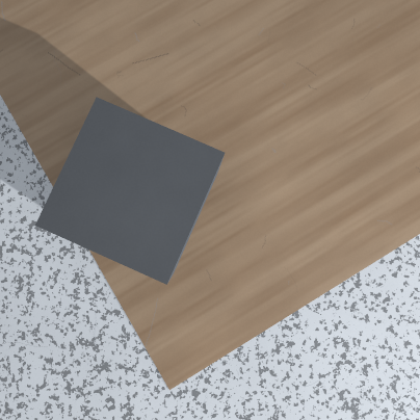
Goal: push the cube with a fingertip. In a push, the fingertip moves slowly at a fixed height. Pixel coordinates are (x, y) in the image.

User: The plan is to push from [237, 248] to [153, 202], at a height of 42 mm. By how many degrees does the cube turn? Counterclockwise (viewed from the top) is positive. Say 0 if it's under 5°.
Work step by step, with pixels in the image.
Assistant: In the image, it goes mostly left.
The center of mass is at [139, 195].
The push's line passes through the center of mass.
Pushing left, through the center of mass, slides it with almost no turn.
Answer: 0
